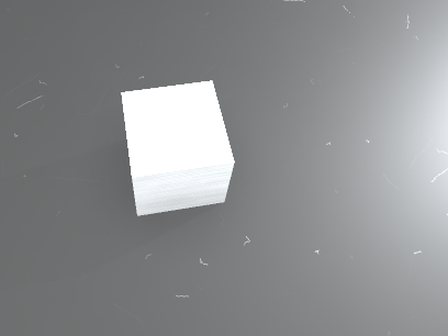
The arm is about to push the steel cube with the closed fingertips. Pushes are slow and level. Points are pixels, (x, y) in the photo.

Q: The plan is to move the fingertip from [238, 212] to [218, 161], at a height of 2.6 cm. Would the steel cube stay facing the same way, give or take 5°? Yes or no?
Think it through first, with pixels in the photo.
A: In the photo, it goes mostly up.
The center of mass is at [174, 149].
The push's line passes right of the center of mass.
Pushing up, right of the center of mass, turns it counterclockwise.
Answer: No
